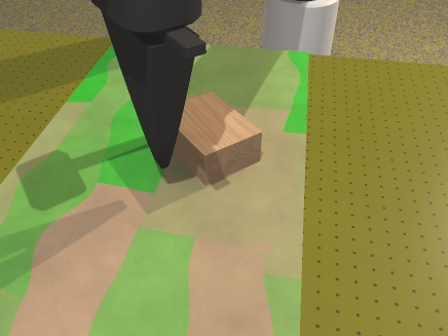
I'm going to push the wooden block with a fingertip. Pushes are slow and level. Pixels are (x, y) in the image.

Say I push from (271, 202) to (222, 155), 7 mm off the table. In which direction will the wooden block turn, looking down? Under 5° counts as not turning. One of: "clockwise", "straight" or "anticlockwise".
straight
